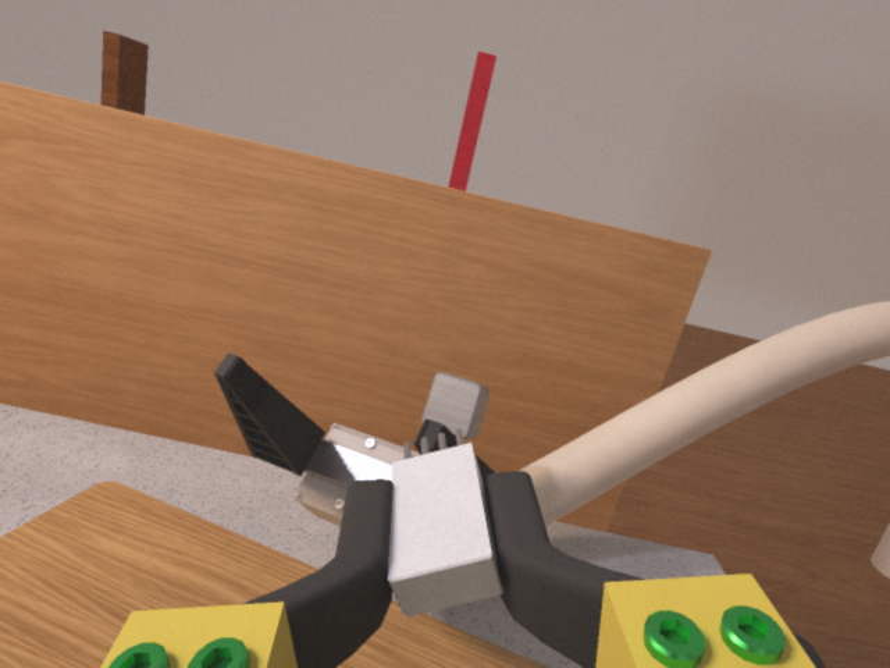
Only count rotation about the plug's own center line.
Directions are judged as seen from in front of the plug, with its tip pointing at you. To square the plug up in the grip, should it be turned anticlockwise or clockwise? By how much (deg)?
12 degrees anticlockwise
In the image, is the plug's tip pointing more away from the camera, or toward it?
Away
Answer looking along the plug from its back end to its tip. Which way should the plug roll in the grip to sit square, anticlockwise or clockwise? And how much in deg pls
12 degrees clockwise
